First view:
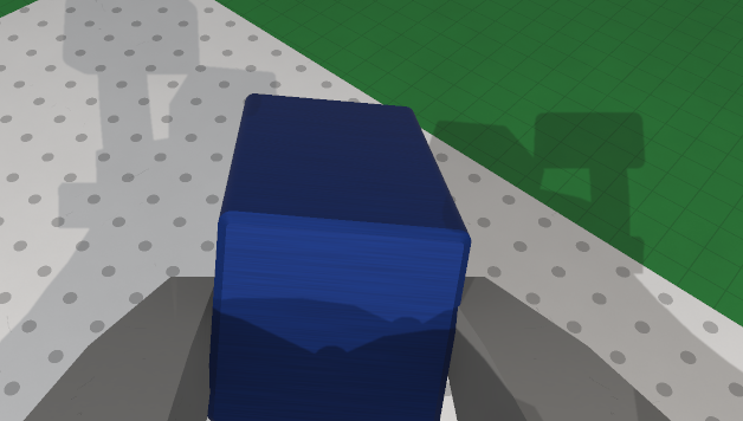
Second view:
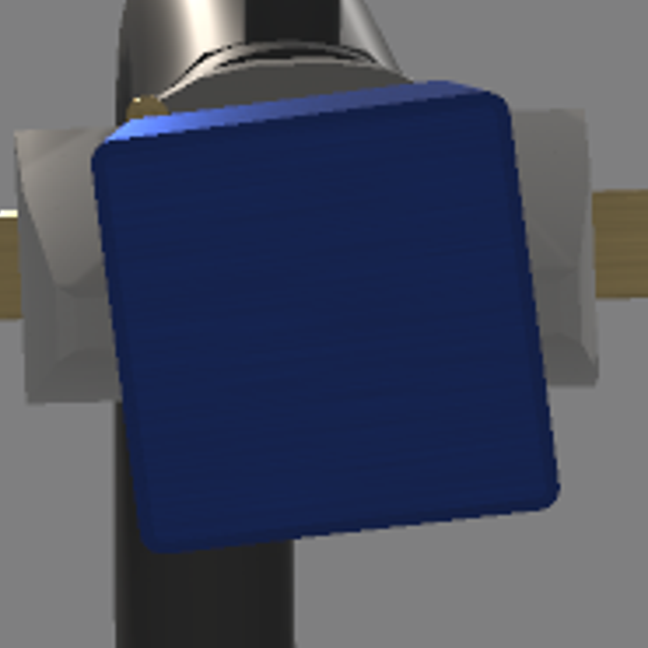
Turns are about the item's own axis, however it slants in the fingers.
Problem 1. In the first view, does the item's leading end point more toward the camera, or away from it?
away
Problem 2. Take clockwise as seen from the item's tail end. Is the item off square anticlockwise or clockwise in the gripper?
clockwise
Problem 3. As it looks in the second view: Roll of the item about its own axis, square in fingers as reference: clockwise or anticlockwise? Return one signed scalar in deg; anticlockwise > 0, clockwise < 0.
5
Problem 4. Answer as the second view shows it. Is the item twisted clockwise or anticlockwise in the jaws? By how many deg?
anticlockwise, 5°
